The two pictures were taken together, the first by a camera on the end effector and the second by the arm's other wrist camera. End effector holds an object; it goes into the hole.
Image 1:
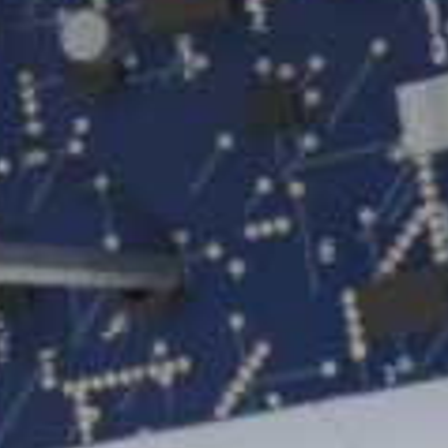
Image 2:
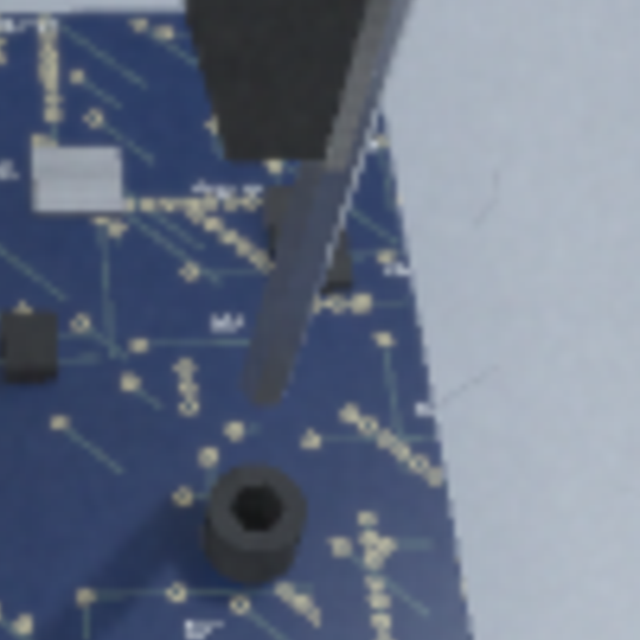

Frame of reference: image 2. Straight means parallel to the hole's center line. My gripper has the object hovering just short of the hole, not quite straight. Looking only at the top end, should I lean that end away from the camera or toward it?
Away from the camera.
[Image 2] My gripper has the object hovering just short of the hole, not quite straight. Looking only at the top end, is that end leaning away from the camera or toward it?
Toward the camera.
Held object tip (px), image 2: x=263, y=386
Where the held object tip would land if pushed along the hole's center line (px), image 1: x=191, y=275
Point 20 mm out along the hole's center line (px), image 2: x=287, y=374
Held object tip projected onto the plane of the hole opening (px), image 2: x=253, y=432
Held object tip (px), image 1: x=168, y=271
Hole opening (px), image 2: x=257, y=507
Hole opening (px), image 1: x=136, y=284
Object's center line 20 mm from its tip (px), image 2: x=300, y=266
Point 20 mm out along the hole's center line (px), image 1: x=62, y=273
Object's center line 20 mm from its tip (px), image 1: x=74, y=265
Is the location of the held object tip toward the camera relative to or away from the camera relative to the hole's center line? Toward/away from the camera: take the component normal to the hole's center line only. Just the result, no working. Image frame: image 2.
Away
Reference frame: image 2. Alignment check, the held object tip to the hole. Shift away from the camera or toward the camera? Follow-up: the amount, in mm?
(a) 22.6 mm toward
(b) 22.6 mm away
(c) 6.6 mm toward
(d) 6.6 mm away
c
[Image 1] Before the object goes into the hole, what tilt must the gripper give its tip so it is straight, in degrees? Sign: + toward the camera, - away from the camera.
-6°
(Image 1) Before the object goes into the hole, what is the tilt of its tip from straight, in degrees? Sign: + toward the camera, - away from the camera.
+6°
